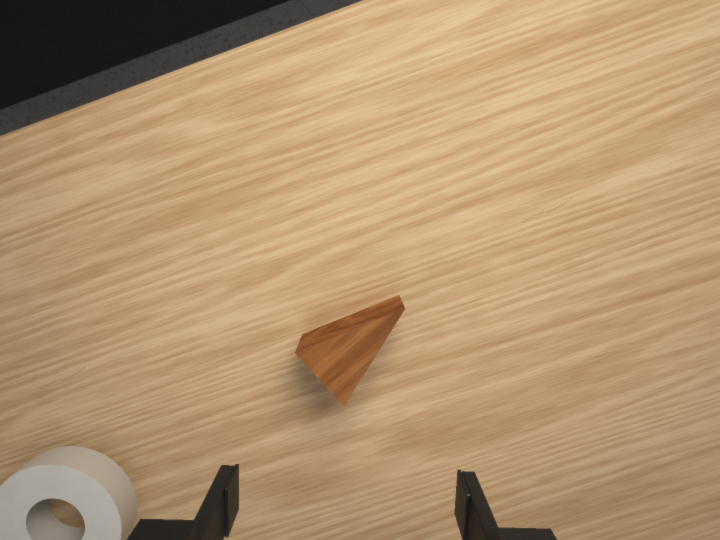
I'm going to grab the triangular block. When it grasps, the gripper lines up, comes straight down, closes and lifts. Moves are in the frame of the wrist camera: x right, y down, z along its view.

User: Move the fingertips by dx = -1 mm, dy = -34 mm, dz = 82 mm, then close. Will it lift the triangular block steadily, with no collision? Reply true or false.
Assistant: true

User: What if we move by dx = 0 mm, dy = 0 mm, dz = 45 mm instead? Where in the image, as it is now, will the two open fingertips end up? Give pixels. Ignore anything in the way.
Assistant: (265, 439) and (435, 444)
